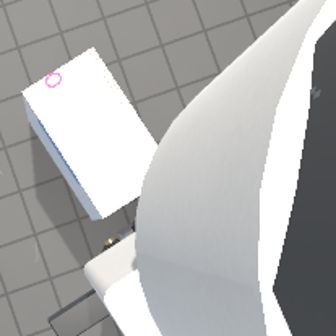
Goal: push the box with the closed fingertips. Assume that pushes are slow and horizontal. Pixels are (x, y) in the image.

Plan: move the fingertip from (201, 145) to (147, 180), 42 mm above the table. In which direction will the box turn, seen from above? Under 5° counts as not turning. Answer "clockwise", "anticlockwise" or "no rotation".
clockwise
